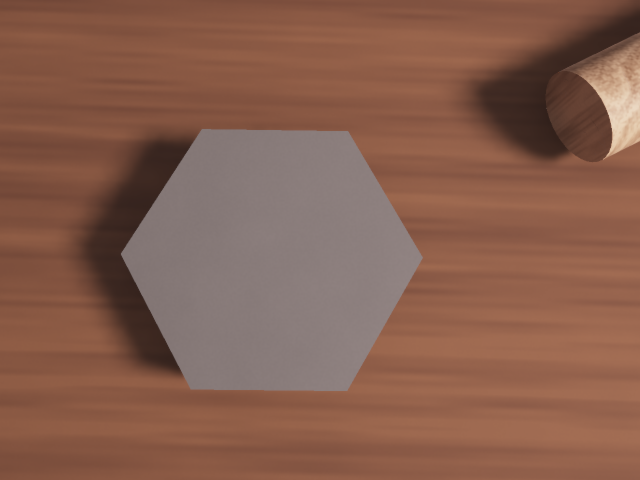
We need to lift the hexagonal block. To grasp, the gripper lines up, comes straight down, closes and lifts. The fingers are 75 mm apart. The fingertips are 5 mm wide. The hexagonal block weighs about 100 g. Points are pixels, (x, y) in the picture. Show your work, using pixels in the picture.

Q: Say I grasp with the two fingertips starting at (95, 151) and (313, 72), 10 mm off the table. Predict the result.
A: Way in: clear.
Between the pads: nothing. They close 7 mm to the side of it.
Answer: The fingers miss it, and close on air.
